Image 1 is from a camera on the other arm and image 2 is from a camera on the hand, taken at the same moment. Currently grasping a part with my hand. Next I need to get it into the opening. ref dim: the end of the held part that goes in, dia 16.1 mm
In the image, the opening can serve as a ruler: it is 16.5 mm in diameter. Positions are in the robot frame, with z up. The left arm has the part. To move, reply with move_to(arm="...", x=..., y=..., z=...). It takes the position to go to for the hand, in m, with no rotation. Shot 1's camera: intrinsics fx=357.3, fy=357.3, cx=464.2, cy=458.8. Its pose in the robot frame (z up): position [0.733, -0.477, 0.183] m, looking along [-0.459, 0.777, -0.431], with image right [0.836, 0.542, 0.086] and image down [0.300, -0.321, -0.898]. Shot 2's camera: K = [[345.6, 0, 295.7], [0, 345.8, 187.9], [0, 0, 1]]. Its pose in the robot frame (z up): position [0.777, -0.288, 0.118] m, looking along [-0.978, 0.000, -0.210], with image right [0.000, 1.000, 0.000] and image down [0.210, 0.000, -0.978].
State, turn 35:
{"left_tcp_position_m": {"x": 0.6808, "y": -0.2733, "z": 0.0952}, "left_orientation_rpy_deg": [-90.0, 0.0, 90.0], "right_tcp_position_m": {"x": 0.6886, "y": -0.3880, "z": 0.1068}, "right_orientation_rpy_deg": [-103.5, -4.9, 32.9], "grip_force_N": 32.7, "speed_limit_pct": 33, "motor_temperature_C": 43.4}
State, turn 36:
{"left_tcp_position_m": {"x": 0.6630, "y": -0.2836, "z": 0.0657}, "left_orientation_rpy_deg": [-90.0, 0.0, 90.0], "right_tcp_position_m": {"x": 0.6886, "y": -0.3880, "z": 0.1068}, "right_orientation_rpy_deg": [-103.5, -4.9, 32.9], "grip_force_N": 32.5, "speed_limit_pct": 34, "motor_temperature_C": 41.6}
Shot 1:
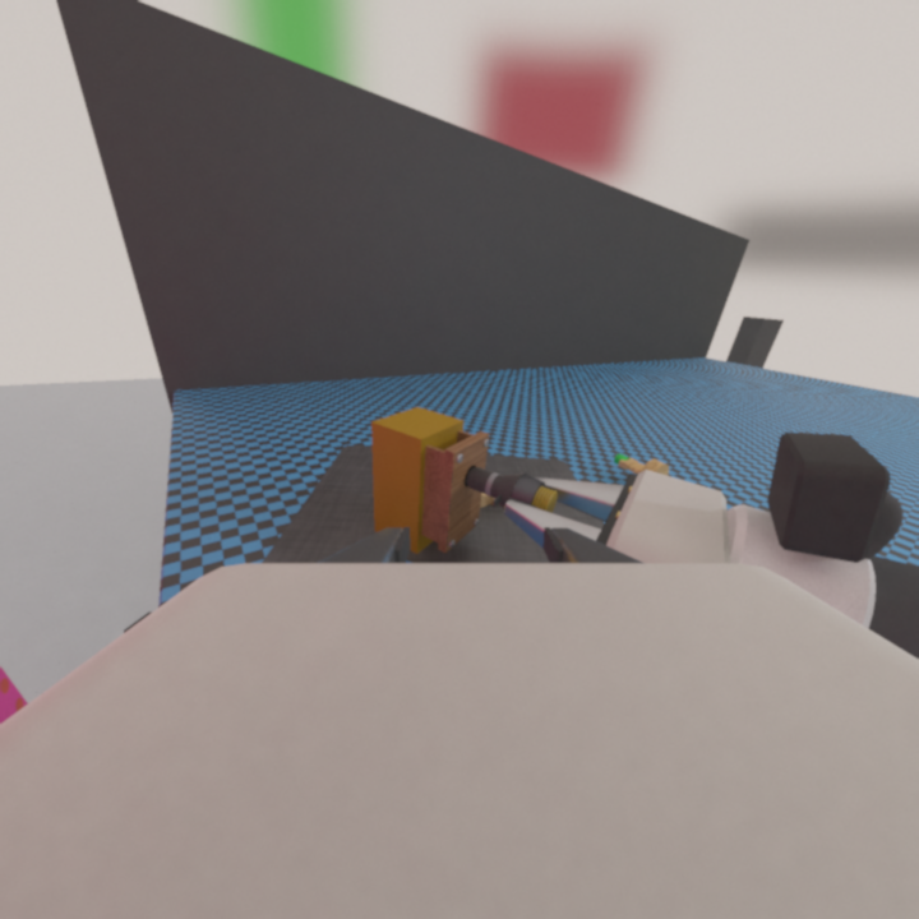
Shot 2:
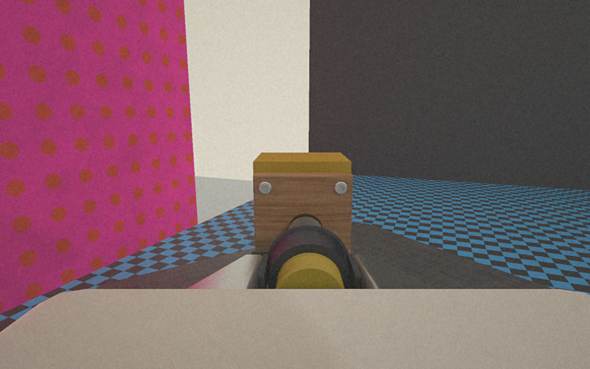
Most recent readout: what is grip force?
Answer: 32.5 N

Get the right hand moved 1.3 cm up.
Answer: move_to(arm="right", x=0.6886, y=-0.3880, z=0.1198)
